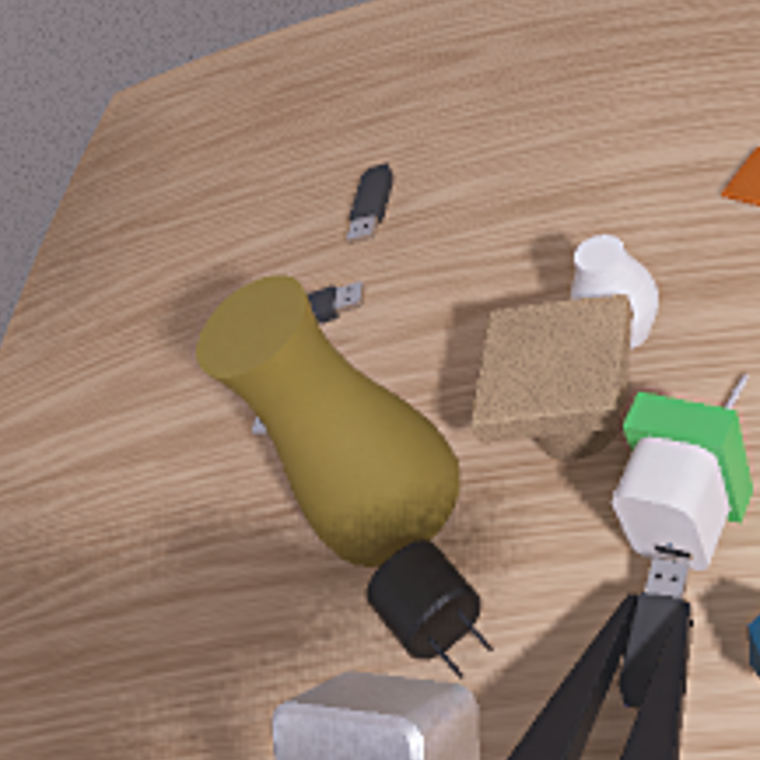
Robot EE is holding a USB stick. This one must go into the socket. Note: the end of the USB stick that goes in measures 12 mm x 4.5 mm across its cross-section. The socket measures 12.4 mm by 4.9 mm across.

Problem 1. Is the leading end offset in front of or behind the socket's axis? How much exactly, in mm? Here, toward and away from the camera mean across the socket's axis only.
Can't tell exactly from this view: somewhere between 11.0 mm in front and 1.0 mm behind. I'd look again from closer, or from another side.
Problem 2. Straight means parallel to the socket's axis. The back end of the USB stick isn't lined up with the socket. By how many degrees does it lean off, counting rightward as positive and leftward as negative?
+7°
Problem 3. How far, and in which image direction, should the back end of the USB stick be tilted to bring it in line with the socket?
7° to the left
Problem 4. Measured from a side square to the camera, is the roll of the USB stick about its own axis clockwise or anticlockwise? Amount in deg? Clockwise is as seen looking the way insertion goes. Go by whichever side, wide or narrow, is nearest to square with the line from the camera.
Unclear from this view: somewhere between 11° clockwise and 32° anticlockwise. A closer look or another angle would help.
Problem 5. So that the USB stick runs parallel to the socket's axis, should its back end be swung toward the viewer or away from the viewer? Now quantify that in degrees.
5° toward
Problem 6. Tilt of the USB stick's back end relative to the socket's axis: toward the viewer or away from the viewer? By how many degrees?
5° away
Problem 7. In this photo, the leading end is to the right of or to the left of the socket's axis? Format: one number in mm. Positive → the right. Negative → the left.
0.9
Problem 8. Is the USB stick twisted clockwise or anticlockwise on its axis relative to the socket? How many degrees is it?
Can't tell exactly from this view: somewhere between 22° clockwise and 22° anticlockwise. I'd look again from closer, or from another side.
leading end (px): (672, 562)
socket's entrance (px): (673, 552)
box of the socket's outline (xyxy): [653, 544, 692, 559]
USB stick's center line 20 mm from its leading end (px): (658, 622)
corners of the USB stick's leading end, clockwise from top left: (652, 557), (688, 562), (691, 567), (655, 562)
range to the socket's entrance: 33.6 cm
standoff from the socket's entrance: 3.9 mm
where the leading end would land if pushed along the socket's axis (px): (676, 551)
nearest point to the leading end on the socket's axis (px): (669, 562)
